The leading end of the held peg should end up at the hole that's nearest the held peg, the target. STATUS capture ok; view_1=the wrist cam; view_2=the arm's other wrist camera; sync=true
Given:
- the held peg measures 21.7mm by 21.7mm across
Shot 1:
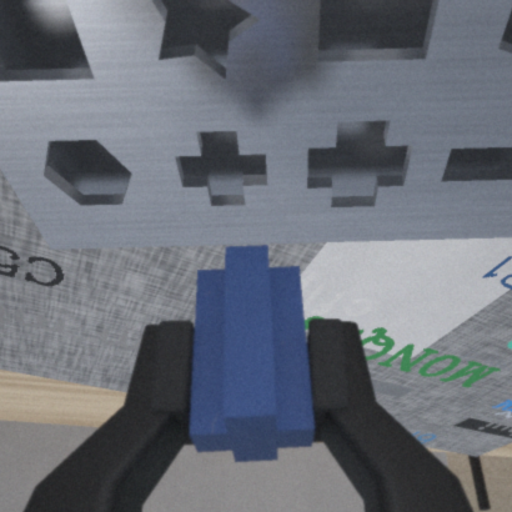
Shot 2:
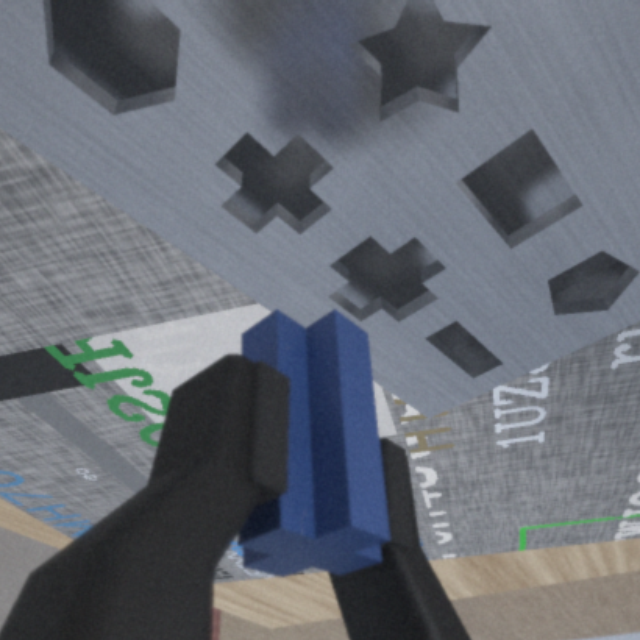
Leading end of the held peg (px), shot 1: (250, 281)
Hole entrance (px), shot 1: (222, 171)
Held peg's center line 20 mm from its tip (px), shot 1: (251, 358)
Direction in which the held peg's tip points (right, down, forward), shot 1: [-0.06, -0.87, 0.50]
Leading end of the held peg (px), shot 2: (304, 351)
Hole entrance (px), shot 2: (275, 187)
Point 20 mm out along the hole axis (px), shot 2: (272, 260)
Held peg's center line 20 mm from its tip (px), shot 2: (309, 450)
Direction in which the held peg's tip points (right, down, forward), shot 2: [-0.07, -0.88, 0.47]
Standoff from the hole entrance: 37 mm
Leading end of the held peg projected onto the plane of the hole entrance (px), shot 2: (305, 210)
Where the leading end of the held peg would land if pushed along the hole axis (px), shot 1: (252, 168)

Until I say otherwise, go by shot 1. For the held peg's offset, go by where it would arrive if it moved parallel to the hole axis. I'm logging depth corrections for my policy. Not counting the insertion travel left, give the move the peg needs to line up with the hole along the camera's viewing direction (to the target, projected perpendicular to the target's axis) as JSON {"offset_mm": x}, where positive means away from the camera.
{"offset_mm": 2}

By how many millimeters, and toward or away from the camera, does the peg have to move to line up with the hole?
2 mm away from the camera.

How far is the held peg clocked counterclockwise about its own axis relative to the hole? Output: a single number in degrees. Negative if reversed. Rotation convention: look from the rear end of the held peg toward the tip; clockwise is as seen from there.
-1

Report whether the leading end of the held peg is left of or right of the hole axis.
Right

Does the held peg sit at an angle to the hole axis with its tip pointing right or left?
Left

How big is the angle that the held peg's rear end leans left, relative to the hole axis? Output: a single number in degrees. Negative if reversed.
-2

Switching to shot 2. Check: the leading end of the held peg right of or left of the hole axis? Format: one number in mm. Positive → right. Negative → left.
6
